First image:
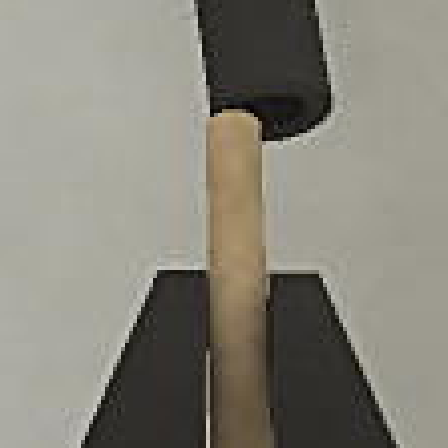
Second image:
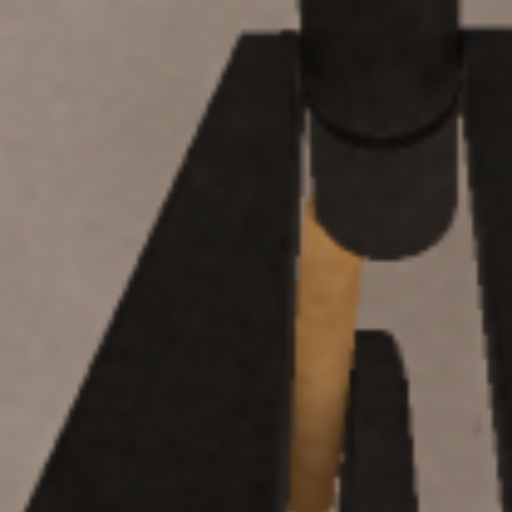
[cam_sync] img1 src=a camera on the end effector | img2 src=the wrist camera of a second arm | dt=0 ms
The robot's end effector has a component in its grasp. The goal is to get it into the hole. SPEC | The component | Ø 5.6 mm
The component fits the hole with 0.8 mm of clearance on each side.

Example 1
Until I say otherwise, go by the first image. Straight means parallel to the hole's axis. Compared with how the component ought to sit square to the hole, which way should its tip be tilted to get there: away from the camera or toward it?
Toward it
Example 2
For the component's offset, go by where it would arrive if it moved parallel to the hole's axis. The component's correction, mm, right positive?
4.2 mm
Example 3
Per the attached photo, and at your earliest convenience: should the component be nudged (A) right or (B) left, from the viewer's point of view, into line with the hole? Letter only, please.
A
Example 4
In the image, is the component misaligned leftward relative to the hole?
Yes
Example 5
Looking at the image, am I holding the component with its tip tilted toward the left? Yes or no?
No
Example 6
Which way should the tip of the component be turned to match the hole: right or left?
Left
